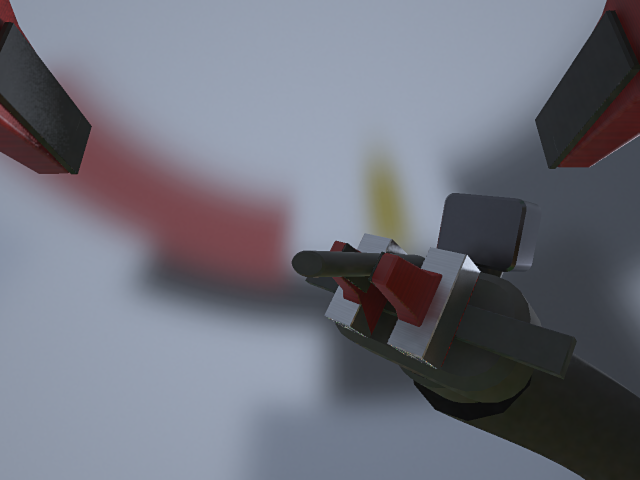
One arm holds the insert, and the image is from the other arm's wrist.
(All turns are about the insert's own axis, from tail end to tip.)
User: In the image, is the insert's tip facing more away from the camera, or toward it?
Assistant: toward

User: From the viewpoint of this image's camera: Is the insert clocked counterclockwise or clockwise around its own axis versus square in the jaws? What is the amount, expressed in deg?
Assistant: counterclockwise, 8°

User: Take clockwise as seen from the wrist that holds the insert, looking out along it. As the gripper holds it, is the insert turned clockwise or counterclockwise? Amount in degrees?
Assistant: clockwise, 8°

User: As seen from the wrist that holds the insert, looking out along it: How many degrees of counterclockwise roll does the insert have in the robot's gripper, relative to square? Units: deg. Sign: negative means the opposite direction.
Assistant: -8

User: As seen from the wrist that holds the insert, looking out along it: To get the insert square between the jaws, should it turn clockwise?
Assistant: no
